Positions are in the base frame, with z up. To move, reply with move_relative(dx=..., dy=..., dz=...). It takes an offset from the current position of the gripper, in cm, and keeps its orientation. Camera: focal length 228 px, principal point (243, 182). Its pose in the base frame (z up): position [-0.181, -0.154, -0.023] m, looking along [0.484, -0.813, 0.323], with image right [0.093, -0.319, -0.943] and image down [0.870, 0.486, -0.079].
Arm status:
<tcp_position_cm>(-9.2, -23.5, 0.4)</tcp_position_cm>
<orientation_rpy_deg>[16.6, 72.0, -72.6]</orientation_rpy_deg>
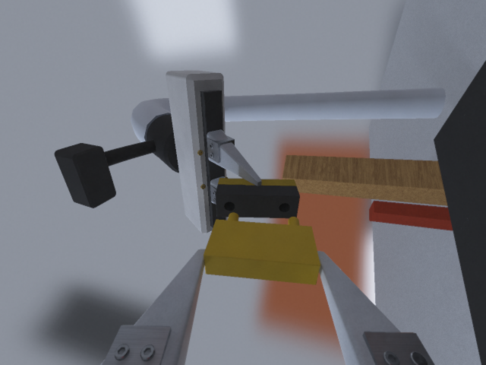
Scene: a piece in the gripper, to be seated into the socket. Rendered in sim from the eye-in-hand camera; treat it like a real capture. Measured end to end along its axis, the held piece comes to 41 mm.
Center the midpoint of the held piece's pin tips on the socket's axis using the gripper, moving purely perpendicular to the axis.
move_relative(dx=0.0, dy=0.1, dz=0.3)

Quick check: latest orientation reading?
[16.6, 72.0, -72.6]
